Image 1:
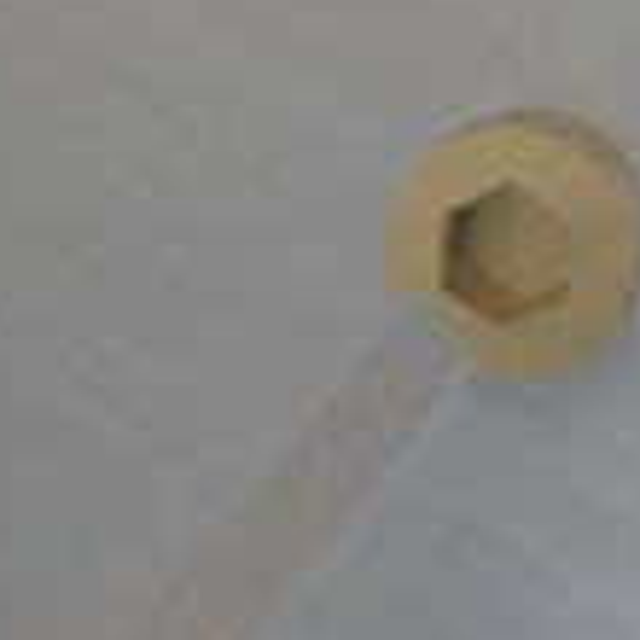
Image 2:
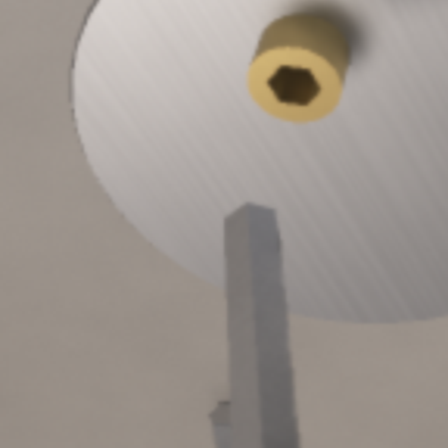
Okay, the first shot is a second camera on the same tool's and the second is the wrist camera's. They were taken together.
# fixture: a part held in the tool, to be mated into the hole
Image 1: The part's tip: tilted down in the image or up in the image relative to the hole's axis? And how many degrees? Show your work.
Tip at (402, 358)
20 mm back along its center line: (213, 584)
If it were straight, that would be at (291, 467)
The difference has a component of 124.7 px down in the image
At about 27.61 px/mm, that's 124.7 / 27.61 = 4.5 mm
Its rear end leans asin(4.5 / 20) = 13° that way, so its tip points up in the image
=> 13° up

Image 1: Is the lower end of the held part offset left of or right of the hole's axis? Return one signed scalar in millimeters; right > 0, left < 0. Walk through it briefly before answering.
Tip at (402, 358), hole at (506, 255)
Gap along the axis ≈ 25.7 mm
Pushed straight in, it lands at (508, 253)
Its miss has a component of 1.5 px right
Scale that way ≈ 20.17 px/mm
Offset = 1.5 / 20.17 = 0.1 mm
=> 0.1

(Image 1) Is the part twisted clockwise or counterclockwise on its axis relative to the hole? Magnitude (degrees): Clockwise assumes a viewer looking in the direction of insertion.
18° clockwise
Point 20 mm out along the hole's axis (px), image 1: (427, 333)
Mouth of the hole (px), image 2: (294, 85)
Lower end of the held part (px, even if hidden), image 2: (251, 223)
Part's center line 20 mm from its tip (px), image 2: (259, 344)
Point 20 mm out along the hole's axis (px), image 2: (262, 189)
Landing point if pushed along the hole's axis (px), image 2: (293, 85)
